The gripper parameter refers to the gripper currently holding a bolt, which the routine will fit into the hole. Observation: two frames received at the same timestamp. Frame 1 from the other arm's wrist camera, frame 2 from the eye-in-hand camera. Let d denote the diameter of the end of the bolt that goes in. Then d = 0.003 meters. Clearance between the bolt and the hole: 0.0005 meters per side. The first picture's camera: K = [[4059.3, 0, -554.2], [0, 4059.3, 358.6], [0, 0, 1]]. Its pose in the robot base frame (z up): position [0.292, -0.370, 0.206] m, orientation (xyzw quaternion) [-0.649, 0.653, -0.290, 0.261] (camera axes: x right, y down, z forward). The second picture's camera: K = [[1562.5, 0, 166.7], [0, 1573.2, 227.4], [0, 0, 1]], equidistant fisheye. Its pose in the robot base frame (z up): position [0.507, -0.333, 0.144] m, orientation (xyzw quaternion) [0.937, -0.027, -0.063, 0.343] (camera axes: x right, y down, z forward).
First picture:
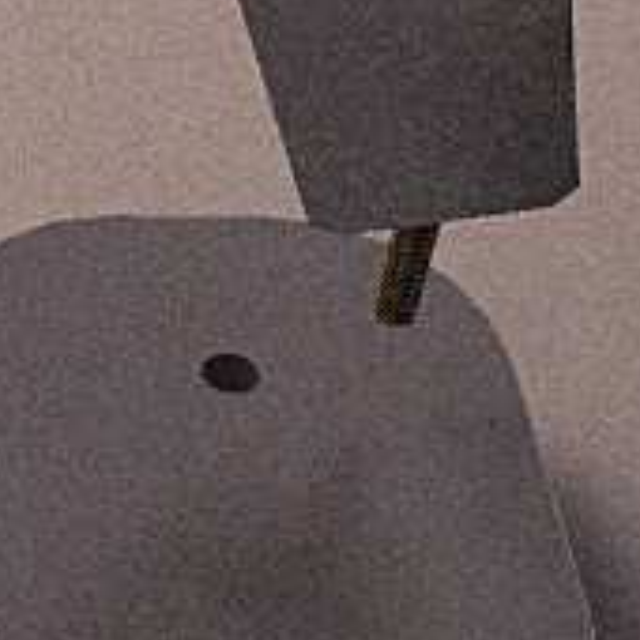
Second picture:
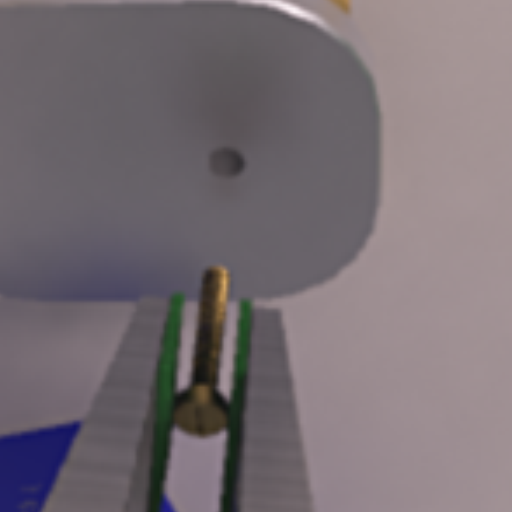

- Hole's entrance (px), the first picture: (230, 373)
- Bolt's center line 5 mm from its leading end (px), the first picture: (408, 259)
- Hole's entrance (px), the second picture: (226, 163)
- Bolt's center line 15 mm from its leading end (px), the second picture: (204, 376)
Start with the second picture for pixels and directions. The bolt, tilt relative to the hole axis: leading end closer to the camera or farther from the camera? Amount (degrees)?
0 degrees
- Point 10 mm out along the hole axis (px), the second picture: (219, 224)
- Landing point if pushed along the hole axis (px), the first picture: (373, 387)
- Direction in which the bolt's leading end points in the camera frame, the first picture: [-0.04, 0.72, 0.70]
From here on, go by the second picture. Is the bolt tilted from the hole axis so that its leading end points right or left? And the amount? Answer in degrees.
0 degrees
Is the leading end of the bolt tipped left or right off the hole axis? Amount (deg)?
0 degrees
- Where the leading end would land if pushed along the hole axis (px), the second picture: (221, 233)
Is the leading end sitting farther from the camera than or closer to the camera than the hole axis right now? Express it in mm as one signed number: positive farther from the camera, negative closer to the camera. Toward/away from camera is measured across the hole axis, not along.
9.8
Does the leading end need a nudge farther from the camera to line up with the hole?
No
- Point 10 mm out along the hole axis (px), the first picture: (255, 267)
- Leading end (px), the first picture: (393, 313)
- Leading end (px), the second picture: (216, 275)
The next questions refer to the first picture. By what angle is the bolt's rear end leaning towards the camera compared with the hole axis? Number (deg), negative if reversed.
0
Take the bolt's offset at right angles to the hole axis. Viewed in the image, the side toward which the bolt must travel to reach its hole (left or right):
Left
